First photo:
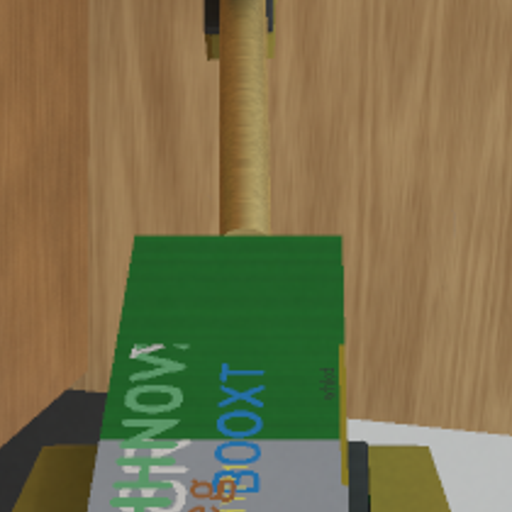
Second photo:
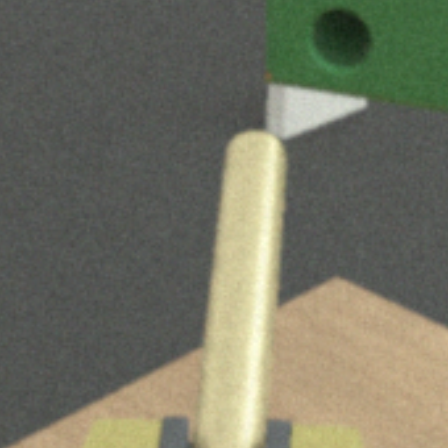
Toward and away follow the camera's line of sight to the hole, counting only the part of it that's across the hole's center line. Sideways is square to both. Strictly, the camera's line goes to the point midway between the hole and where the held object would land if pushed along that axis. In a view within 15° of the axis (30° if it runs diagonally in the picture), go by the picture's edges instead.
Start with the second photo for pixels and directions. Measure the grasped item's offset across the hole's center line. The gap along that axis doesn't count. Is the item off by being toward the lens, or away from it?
Away from the lens, 1 mm.
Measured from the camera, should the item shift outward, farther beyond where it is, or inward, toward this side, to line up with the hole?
Inward
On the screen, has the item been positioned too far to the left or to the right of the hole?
It has been positioned too far to the left.
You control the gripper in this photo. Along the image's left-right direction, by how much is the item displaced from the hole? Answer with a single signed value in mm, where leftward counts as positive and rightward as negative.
+2 mm
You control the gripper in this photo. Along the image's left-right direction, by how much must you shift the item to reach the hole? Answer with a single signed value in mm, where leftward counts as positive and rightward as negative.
-2 mm
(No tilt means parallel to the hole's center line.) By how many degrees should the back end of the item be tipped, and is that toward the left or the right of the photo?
13°, toward the left.
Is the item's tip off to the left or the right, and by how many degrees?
The left, 13°
